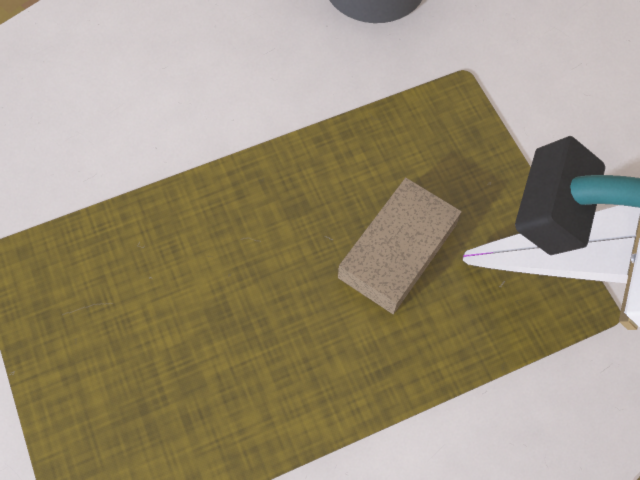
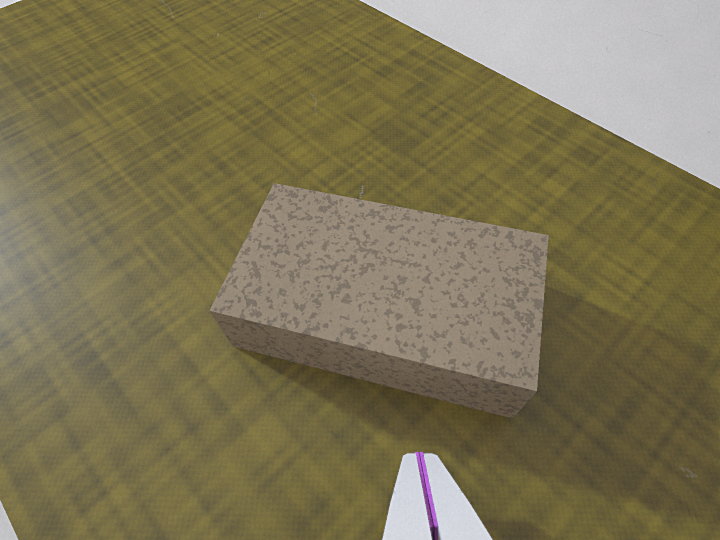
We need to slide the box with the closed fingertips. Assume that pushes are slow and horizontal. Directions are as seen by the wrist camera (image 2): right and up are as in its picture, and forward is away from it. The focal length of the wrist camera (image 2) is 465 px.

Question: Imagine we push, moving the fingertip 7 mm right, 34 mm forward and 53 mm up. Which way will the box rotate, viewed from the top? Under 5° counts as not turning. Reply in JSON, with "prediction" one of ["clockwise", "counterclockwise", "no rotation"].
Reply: {"prediction": "counterclockwise"}

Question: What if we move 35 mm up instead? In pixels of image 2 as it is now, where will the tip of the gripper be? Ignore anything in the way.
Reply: (419, 304)

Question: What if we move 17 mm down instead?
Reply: (419, 537)

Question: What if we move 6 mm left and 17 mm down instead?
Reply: (391, 536)
